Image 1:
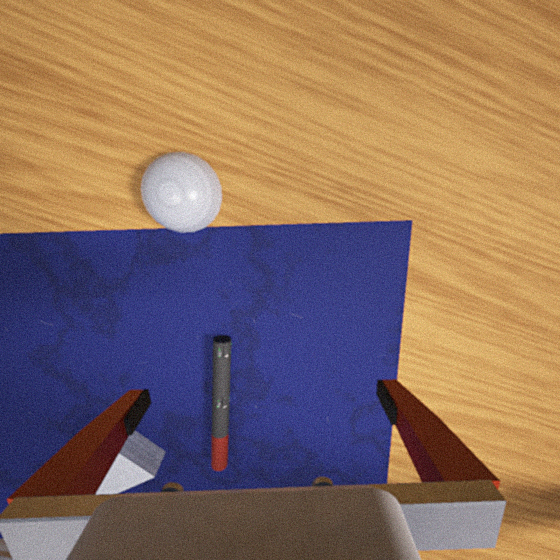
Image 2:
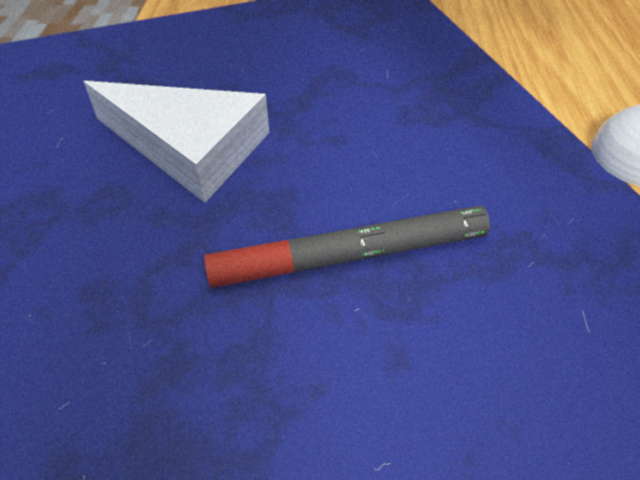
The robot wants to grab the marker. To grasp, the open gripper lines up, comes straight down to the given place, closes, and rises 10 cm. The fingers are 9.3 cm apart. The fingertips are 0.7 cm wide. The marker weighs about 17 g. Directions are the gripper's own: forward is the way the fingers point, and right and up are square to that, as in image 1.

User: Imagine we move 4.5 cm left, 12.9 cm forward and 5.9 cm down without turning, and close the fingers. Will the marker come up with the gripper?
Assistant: Yes

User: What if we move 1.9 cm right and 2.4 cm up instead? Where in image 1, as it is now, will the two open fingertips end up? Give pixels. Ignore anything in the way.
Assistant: (188, 341) and (427, 331)

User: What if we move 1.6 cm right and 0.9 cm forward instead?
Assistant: (195, 380) and (406, 372)

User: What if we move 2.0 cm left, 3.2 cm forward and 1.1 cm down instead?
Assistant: (142, 374) and (317, 367)

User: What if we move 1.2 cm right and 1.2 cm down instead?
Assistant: (184, 418) and (404, 409)
